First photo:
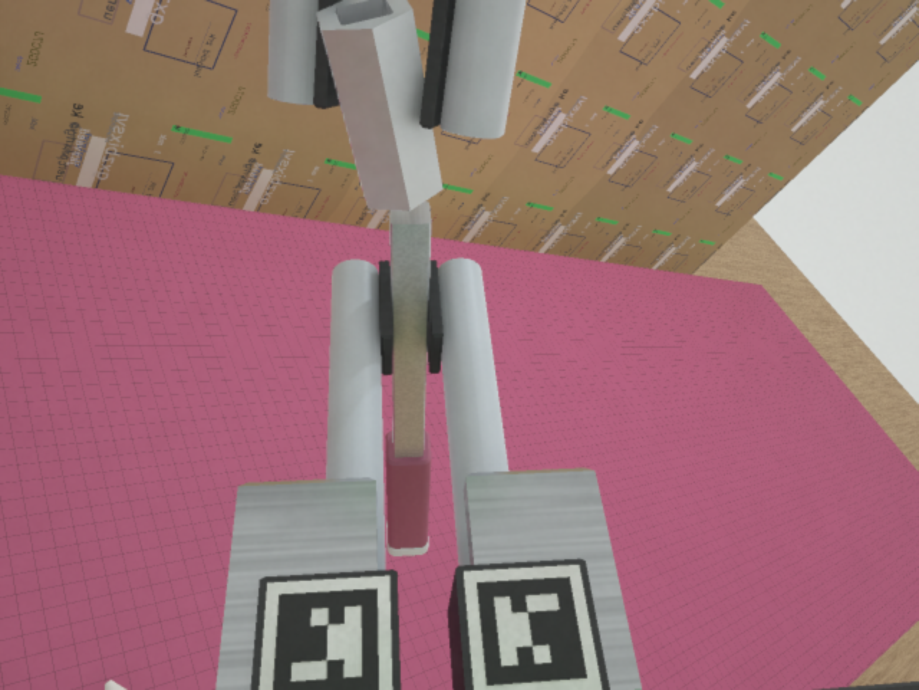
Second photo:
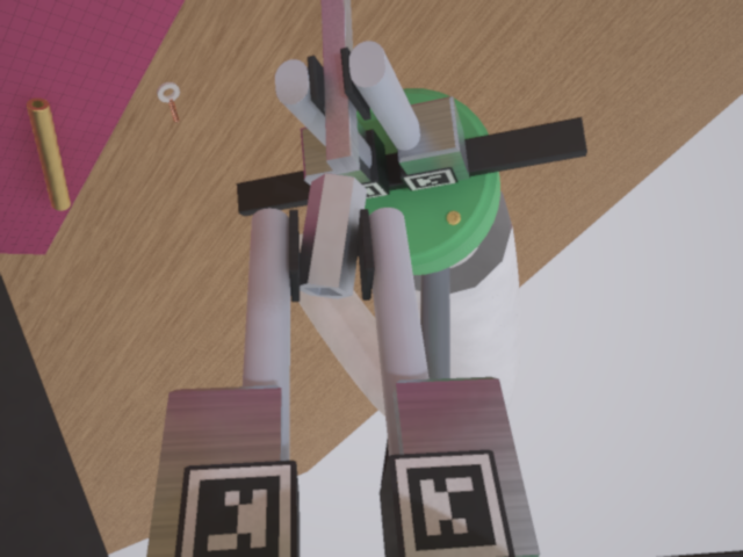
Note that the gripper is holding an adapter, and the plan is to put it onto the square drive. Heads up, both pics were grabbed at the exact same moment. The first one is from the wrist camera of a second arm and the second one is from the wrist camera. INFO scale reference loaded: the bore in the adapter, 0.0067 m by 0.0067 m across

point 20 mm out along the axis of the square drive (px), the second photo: (346, 242)
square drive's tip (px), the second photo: (343, 164)
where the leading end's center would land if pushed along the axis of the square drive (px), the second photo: (338, 167)

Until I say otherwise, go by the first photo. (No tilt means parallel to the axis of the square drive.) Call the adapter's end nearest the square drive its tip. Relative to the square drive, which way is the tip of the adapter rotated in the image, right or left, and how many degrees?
Right, 11 degrees

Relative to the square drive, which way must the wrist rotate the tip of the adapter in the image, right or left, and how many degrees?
Left, 11 degrees

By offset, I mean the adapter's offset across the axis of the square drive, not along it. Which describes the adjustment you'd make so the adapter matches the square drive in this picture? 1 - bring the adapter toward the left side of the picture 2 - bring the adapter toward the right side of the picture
2
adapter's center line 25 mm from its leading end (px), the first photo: (365, 21)
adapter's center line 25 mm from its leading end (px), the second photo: (324, 286)
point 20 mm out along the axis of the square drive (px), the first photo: (411, 89)
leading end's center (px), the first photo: (401, 189)
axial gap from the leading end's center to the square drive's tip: 4.6 mm
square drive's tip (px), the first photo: (410, 212)

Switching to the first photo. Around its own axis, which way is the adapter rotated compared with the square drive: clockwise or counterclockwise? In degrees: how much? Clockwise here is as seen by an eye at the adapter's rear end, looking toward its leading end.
counterclockwise, 10°

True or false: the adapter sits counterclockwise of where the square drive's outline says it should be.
True.
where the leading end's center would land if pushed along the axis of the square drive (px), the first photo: (401, 215)
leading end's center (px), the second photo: (339, 184)
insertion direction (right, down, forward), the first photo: [-0.05, 0.72, 0.69]
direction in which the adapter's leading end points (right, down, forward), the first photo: [0.13, 0.71, 0.70]

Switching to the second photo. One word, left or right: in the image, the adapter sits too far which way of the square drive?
left

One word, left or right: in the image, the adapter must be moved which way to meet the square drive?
right

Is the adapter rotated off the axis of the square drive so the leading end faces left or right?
right

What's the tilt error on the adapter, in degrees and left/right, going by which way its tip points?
10° right
